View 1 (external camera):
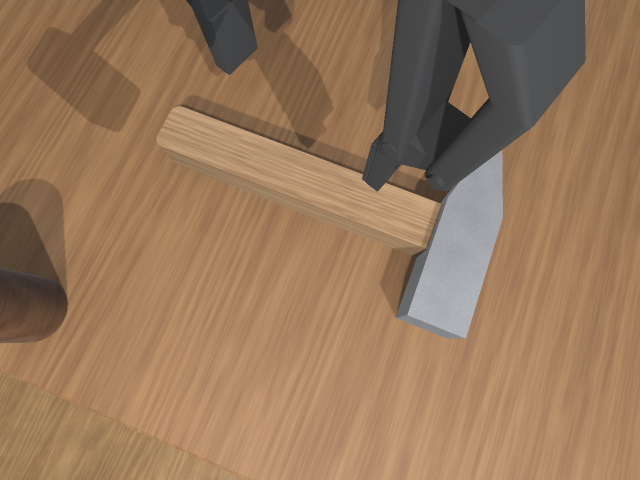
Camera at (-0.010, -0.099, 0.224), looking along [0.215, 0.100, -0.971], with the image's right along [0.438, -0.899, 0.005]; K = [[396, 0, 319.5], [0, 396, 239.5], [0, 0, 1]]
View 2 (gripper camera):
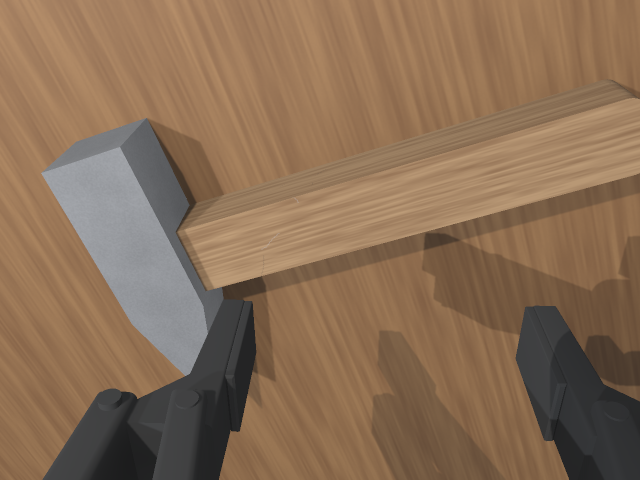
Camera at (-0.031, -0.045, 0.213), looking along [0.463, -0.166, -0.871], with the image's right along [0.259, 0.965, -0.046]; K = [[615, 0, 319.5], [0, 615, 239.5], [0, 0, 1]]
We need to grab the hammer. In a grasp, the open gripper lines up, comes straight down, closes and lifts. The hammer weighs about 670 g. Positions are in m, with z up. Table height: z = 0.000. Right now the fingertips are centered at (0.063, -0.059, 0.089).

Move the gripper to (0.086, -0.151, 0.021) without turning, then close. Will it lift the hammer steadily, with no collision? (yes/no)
yes

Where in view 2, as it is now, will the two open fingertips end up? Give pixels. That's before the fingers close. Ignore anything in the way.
(75, 306) and (242, 310)

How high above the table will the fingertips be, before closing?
0.021 m

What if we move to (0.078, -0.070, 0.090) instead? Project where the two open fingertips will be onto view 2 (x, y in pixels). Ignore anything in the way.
(233, 379) and (484, 386)

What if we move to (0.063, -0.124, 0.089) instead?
(26, 368) and (268, 374)

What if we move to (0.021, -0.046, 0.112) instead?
(231, 210) and (596, 215)

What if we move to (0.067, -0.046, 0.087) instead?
(309, 322) and (572, 327)
